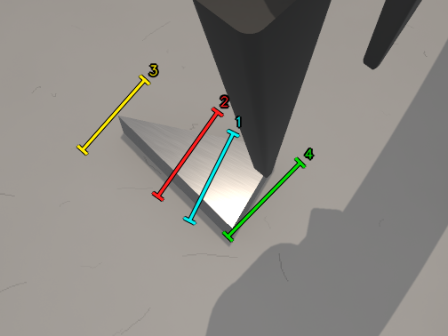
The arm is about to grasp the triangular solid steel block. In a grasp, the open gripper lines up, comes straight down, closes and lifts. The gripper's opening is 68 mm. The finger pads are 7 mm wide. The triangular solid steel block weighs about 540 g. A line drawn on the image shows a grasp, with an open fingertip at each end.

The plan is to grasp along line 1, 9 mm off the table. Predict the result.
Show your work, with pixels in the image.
Open fingertips: (189, 220) and (233, 133)
Way in: clear.
The fingers overlap it by 14 mm from their tips.
Width at the pads: 43 mm
Once gripped, the pads press on it about 15° from head-on.
Weight: about 540 g
Center of mass: (208, 170), 3 mm horizontally from the middle of where it's gripped
The pads can hold that.
Answer: It's held firmly, and lifts cleanly.
